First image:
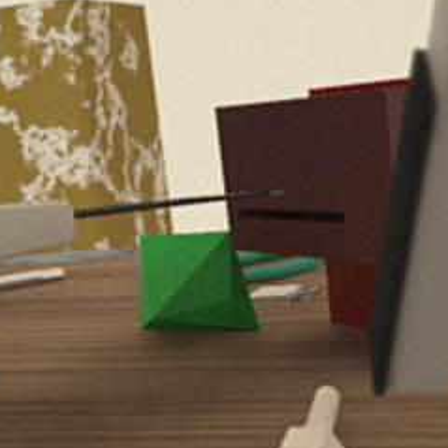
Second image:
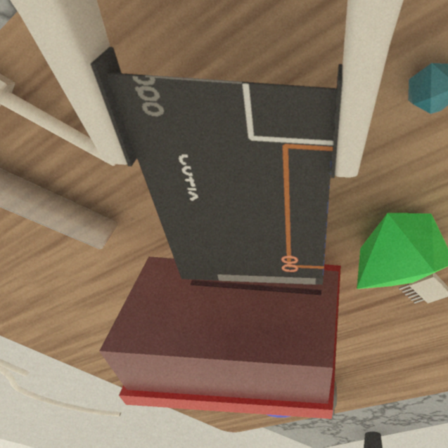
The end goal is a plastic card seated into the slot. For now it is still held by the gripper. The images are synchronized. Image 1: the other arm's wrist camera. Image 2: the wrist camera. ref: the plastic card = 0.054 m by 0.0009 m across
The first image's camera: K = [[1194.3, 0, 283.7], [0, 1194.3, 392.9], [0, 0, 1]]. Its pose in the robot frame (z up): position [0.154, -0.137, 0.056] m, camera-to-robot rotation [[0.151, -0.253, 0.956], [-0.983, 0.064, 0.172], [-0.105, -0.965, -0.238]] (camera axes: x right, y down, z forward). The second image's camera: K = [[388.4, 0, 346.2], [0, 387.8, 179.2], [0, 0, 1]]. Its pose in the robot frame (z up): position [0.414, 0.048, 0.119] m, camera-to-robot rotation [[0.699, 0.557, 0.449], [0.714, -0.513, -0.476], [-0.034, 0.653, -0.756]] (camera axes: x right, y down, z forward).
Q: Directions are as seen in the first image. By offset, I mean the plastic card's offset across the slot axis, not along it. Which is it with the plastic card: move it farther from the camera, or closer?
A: Move it closer to the camera, 0.6 mm.
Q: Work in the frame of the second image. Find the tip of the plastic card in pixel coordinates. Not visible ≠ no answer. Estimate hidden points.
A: (253, 281)
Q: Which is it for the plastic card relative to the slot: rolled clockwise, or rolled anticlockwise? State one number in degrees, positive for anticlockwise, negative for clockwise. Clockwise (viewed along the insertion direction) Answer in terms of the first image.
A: +3
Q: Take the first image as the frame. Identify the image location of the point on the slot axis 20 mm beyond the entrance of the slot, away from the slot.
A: (225, 225)
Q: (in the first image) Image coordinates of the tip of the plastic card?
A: (232, 195)
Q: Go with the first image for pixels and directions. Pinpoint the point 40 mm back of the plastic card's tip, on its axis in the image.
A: (97, 211)
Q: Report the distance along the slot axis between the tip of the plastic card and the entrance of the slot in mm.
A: 16.0 mm
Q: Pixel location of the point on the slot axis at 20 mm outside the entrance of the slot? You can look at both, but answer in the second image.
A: (253, 258)
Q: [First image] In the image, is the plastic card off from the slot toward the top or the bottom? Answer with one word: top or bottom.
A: top
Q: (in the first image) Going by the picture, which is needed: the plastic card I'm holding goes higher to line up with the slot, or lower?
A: lower
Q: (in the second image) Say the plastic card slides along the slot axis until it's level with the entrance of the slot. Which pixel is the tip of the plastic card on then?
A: (256, 303)
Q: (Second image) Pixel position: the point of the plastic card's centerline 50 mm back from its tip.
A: (239, 188)
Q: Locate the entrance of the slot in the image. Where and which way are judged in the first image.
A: (287, 215)
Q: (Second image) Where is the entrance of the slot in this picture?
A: (256, 287)
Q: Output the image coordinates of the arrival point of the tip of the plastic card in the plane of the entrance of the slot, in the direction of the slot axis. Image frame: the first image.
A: (281, 188)
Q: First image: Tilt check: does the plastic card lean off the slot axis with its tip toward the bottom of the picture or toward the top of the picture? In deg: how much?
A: down, 2°
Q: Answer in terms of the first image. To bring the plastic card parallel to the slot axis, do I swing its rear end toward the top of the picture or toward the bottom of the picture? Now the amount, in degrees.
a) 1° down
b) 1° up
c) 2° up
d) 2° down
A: d
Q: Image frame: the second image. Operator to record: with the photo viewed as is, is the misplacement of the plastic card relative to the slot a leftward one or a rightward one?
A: Leftward
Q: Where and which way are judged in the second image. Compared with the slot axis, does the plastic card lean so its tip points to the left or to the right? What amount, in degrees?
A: right, 1°
